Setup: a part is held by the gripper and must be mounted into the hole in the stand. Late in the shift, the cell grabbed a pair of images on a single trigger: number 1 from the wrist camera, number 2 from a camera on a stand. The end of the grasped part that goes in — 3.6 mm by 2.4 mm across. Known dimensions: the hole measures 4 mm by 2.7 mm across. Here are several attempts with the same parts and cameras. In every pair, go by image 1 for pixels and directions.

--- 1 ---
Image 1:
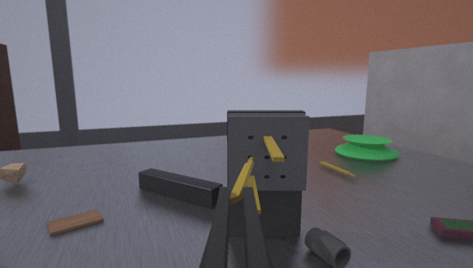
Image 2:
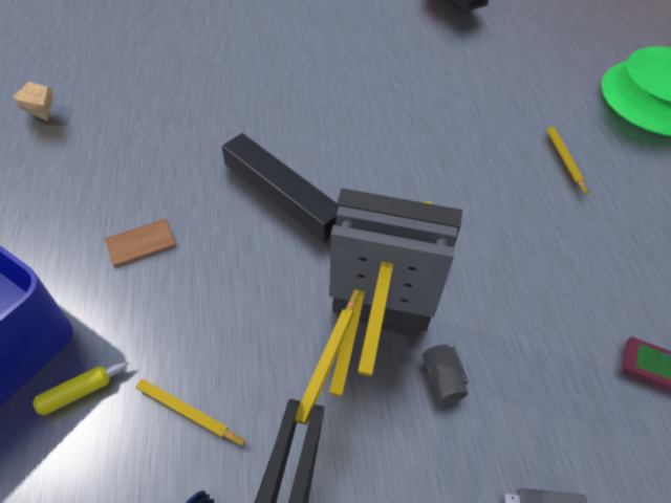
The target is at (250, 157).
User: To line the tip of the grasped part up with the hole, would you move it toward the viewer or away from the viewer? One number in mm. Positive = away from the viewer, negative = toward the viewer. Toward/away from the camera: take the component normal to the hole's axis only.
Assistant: 1.9
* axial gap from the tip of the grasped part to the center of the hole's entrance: 10.3 mm

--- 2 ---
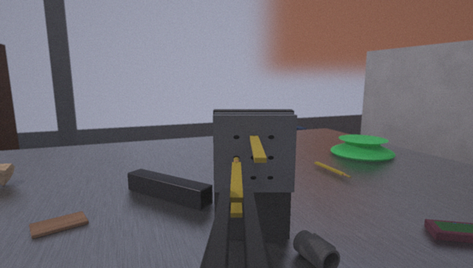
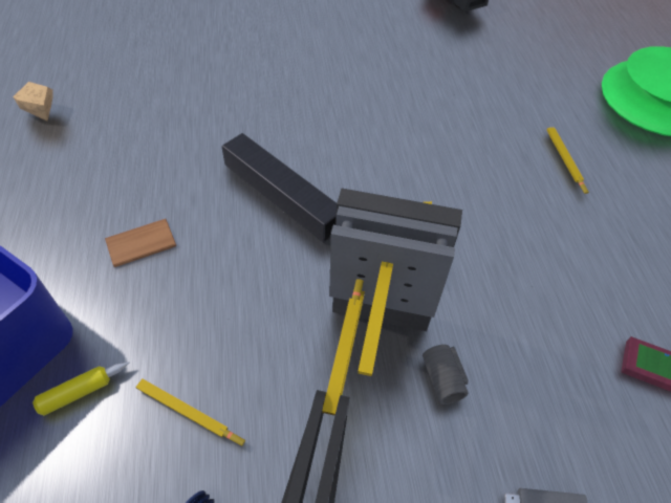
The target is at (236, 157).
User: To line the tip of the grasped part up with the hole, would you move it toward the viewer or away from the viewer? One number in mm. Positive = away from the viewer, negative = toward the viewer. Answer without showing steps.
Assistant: 0.0
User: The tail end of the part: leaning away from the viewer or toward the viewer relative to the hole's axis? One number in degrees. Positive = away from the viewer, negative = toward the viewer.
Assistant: 0
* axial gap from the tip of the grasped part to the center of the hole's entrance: 2.6 mm

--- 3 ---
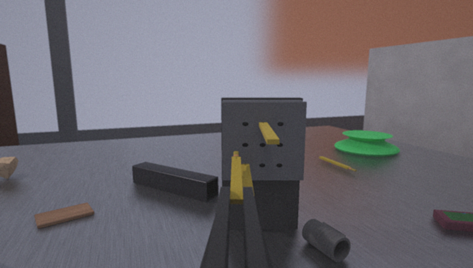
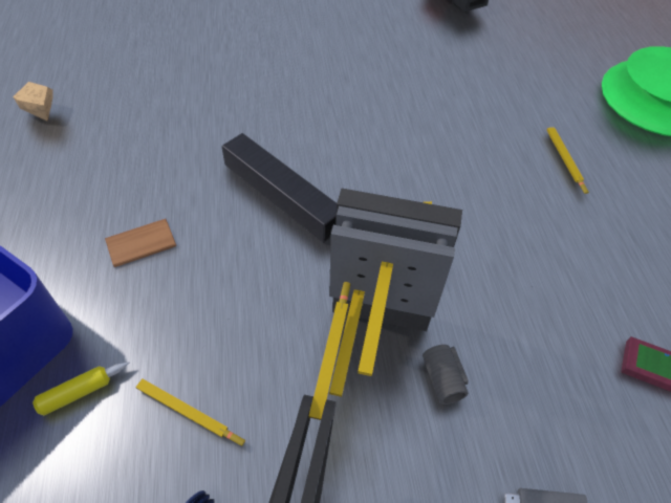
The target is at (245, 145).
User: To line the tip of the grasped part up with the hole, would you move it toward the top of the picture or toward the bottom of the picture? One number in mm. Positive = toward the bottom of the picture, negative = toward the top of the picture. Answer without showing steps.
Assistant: -4.5
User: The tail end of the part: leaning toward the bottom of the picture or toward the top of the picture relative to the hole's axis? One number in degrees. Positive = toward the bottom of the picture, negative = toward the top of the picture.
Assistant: 5
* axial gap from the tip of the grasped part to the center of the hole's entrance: 2.7 mm

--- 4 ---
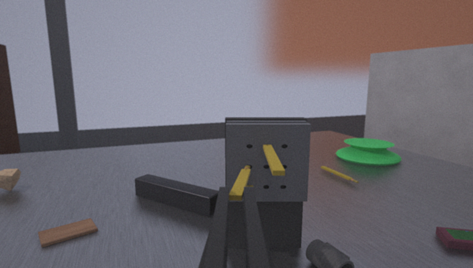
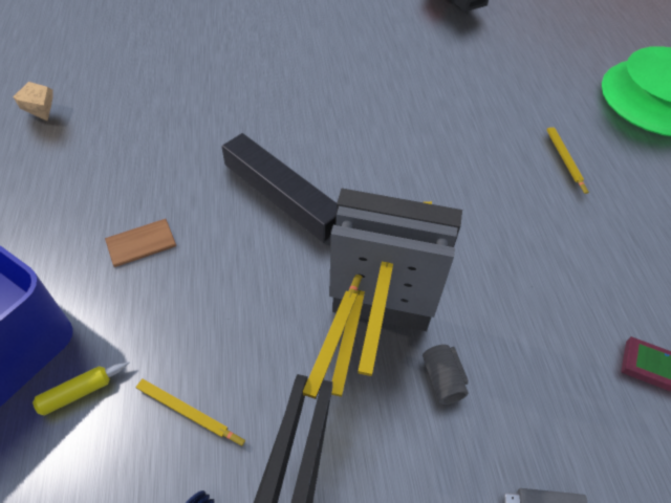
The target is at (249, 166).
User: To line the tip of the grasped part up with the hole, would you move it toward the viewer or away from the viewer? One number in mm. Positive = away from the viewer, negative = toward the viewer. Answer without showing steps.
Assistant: 0.2
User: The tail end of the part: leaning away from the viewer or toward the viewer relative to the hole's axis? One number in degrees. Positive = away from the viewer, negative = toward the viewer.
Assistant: -6
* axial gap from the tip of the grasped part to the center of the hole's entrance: 0.4 mm

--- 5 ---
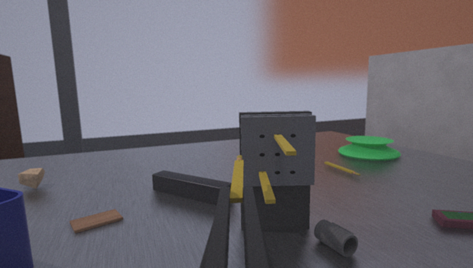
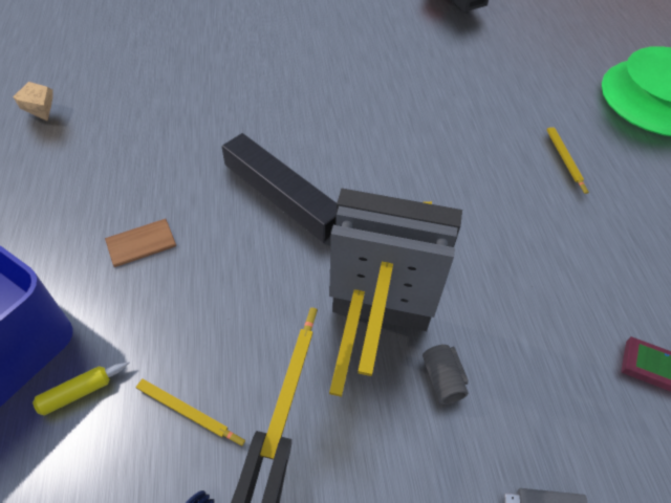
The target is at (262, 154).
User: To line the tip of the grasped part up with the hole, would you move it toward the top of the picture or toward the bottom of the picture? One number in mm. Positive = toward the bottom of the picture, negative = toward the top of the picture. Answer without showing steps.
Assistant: 5.0
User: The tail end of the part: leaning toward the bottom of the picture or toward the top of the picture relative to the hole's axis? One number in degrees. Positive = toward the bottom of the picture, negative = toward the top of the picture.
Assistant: 3
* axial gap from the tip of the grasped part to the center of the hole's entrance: 26.2 mm

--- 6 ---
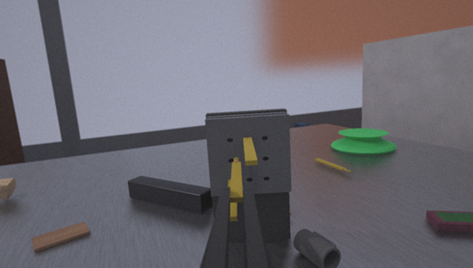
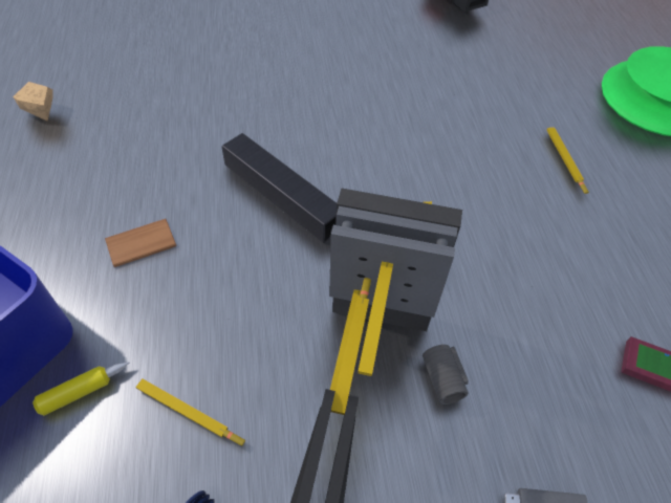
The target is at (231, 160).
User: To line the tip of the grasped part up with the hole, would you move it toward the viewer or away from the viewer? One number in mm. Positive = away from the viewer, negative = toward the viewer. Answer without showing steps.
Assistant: 1.9
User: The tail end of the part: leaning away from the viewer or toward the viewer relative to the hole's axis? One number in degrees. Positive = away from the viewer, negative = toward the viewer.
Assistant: 0
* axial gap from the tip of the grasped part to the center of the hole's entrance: 2.1 mm
